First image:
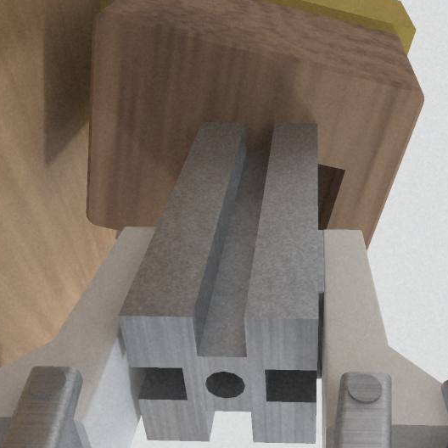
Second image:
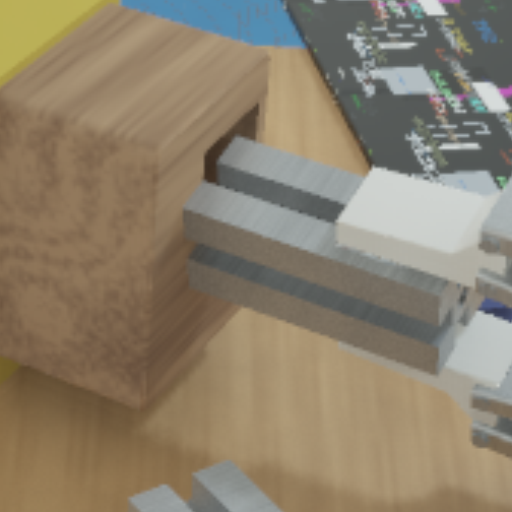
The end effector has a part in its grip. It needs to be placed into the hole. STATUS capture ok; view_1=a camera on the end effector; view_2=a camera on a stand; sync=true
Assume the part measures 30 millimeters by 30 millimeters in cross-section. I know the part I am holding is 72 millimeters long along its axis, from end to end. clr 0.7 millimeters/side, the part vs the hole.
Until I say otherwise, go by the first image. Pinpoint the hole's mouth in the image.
(277, 204)
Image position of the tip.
(261, 173)
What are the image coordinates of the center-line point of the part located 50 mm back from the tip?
(240, 295)
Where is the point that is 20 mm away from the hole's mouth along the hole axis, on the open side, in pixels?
(272, 247)
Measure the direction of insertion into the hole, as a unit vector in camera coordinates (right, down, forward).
[0.03, -0.53, 0.84]
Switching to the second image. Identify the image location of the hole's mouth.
(228, 176)
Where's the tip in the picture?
(212, 211)
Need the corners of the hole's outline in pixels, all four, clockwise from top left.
(205, 151), (259, 100), (251, 198), (198, 252)
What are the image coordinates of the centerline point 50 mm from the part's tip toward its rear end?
(384, 270)
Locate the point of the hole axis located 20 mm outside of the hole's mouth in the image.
(296, 198)
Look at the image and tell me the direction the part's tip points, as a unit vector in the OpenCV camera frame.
[-0.86, -0.30, 0.41]
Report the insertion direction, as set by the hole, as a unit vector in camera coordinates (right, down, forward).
[-0.87, -0.30, 0.40]
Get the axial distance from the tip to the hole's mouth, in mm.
0.4 mm
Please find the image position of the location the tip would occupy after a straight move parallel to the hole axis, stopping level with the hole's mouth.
(211, 211)
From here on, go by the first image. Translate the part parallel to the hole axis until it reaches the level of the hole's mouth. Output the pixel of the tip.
(262, 172)
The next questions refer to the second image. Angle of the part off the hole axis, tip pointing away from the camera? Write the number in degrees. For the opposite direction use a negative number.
0.7
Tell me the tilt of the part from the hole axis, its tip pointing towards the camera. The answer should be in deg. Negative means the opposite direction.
-0.7
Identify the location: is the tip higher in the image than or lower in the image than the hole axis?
lower
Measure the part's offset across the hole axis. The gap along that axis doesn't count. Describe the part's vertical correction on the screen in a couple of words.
Move it up
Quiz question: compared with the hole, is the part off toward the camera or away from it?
Toward it
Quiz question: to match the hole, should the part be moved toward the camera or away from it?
Away from it
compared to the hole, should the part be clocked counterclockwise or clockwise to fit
clockwise
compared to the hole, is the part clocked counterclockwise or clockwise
counterclockwise
